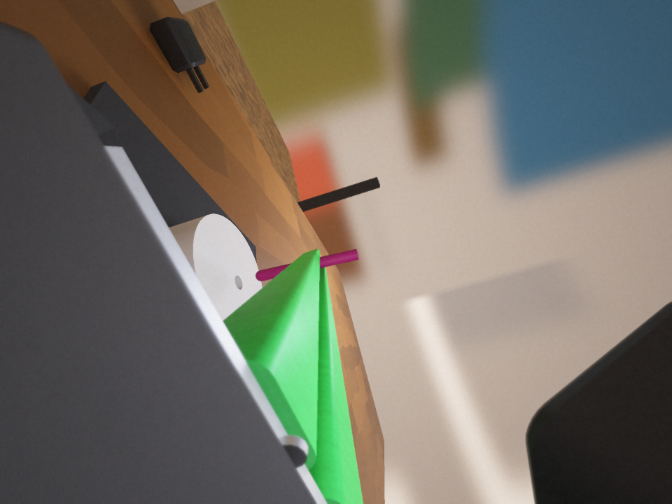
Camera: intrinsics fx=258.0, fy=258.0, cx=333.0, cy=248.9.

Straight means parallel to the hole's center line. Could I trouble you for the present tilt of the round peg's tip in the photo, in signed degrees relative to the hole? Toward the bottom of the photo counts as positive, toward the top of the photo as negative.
-4°
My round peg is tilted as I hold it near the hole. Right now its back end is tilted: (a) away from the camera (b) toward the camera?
a
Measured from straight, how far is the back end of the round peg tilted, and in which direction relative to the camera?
5°, away from the camera
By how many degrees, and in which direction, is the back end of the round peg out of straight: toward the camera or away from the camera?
5°, away from the camera
